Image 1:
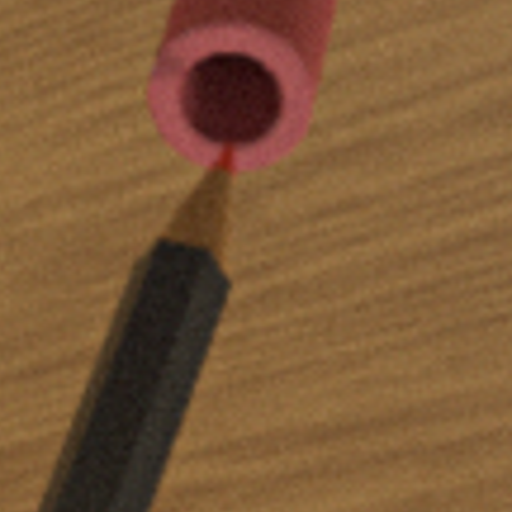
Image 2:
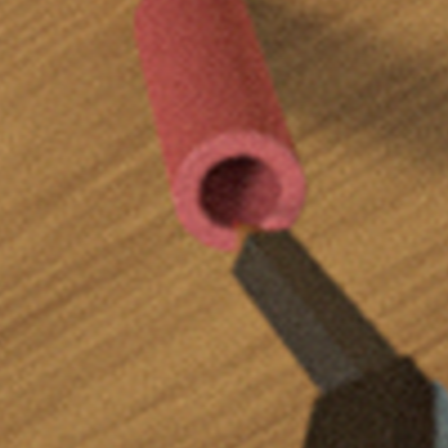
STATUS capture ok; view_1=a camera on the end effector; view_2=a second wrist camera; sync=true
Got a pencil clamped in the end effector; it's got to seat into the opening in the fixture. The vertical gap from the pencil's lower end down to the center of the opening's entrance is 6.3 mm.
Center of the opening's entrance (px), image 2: (240, 194)
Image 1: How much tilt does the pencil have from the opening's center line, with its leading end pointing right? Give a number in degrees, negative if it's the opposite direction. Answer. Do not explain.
5
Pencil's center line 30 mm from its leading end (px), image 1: (120, 439)
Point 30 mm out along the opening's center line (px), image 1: (167, 332)
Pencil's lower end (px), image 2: (238, 225)
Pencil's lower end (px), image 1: (230, 147)
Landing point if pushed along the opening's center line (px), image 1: (242, 103)
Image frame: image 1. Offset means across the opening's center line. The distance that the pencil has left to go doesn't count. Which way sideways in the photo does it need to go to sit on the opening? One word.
left
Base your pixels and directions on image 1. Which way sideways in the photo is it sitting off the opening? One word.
right
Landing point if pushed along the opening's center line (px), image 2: (230, 196)
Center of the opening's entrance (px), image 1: (229, 101)
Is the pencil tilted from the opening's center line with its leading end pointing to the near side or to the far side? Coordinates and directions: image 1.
Near side
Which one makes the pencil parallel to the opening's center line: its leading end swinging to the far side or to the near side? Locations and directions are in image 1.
Far side
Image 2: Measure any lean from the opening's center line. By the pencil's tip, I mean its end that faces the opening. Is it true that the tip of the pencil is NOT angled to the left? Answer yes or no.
no
